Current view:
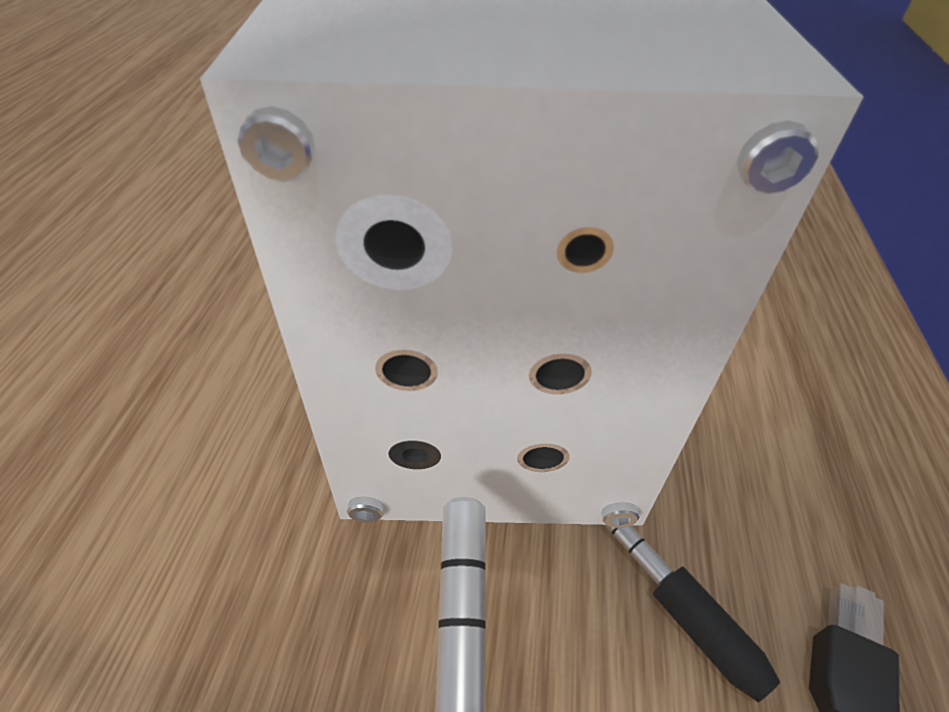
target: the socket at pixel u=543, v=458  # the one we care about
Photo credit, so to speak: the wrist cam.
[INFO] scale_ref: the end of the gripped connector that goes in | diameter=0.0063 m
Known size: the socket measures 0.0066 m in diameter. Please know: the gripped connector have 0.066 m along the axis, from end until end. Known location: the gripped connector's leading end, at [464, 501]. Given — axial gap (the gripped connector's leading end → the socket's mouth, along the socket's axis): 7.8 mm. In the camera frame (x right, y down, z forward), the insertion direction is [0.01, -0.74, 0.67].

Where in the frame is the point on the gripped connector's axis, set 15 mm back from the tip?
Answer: [462, 609]
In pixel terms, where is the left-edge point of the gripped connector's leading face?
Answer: [449, 501]
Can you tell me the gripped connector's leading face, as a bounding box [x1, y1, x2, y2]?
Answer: [449, 496, 479, 506]
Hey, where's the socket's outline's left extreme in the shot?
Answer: [522, 458]
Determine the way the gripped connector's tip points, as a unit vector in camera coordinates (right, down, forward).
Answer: [0.01, -0.85, 0.53]
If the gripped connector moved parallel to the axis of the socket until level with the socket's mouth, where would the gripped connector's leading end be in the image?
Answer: [465, 457]
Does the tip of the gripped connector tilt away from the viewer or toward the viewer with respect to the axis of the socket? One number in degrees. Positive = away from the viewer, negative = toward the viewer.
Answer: -10
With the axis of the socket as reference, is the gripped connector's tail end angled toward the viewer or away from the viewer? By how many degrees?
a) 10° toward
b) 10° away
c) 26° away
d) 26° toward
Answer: b
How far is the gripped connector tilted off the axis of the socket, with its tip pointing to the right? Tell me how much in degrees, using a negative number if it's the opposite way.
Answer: 0
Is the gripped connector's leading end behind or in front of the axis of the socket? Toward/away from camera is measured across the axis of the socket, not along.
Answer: In front
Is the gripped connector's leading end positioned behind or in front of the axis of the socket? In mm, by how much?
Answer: In front, 0.7 mm
